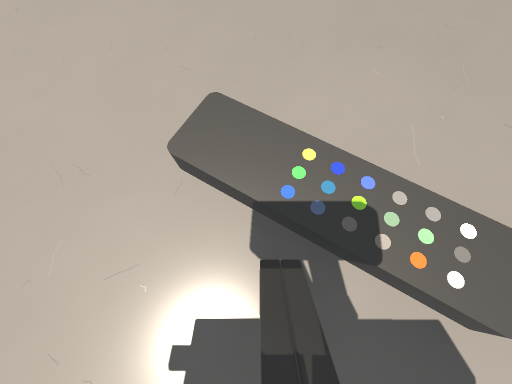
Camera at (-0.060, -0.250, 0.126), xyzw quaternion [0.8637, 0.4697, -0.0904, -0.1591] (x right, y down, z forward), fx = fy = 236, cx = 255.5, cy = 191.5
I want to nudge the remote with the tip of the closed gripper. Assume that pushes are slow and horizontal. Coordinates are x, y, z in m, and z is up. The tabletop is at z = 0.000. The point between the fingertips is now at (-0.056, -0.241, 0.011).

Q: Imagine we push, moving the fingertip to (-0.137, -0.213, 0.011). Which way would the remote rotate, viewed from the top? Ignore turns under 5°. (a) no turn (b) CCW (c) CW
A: c
